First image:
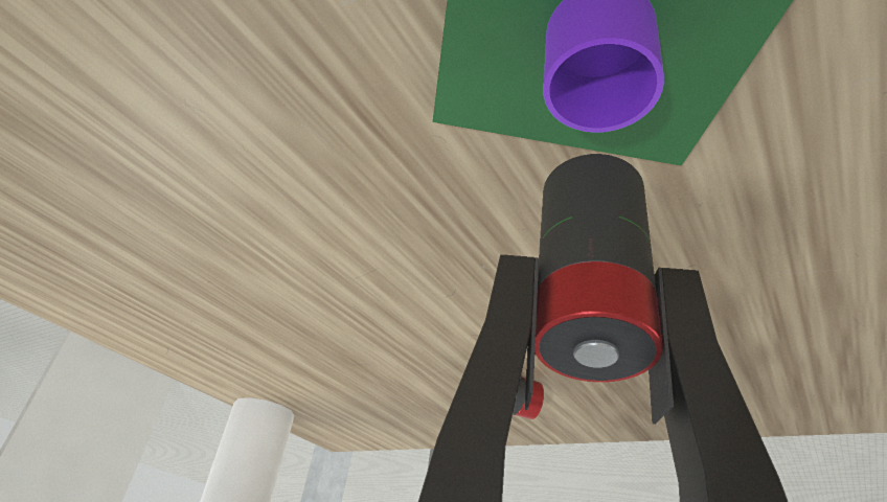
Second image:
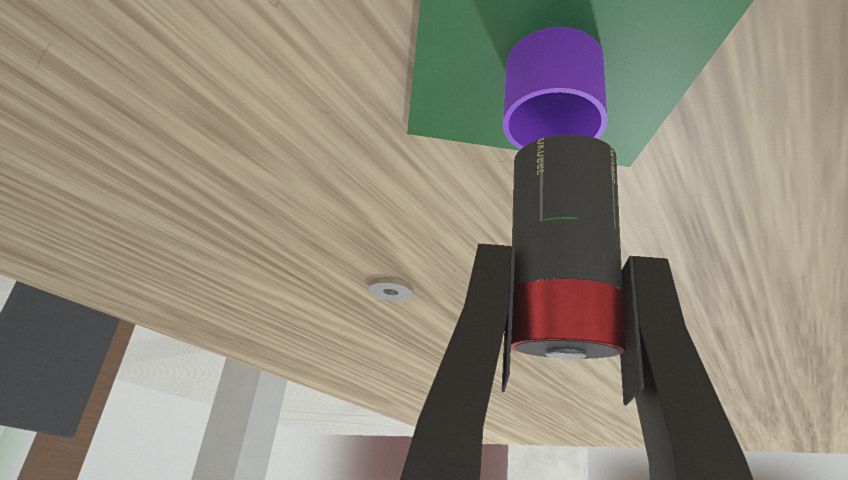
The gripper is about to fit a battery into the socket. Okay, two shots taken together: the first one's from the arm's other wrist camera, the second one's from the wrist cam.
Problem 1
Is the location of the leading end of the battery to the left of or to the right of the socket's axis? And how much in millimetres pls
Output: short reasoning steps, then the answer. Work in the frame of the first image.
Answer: Tip at (592, 192), socket at (602, 89)
Gap along the axis ≈ 24.2 mm
Pushed straight in, it lands at (591, 129)
Its miss has a component of 11.6 px to the left
Scale that way ≈ 3.72 px/mm
Offset = 11.6 / 3.72 = 3.1 mm
Answer: 3.1 mm left
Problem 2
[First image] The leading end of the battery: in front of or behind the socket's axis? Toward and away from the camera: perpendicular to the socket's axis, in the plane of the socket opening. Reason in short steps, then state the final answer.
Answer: The first image: tip at (592, 192), socket at (602, 89)
The second image: tip at (564, 159), socket at (554, 124)
Let g be the gap along the axis, d the offset away from the first image's camera, and s the offset to the right in the first image
s ≈ -3.1 mm
In the first image it looks 26.1 mm out along the axis: 0.63 g + 0.77 d + 0.01 s = 26.1
In the second image it looks 9.2 mm out along the axis: 0.76 g - 0.65 d + 0.03 s = 9.2
Solving: g = 24.3 mm, d = 14.1 mm
Answer: behind
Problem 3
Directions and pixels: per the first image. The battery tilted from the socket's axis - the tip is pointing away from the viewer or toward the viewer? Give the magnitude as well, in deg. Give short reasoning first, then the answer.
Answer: Tip at (592, 192)
50 mm back along its center line: (596, 351)
If it were straight, that would be at (595, 367)
The difference has a component of 13.8 px toward the viewer
At about 2.01 px/mm, that's 13.8 / 2.01 = 6.9 mm
Its back end leans asin(6.9 / 50) = 8° that way, so its tip points away from the viewer
Answer: 8 degrees away
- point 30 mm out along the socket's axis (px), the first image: (604, 171)
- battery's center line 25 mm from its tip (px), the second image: (564, 249)
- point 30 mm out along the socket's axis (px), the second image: (554, 207)
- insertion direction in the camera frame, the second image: [0.11, -0.88, 0.46]
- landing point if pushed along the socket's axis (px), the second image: (563, 91)
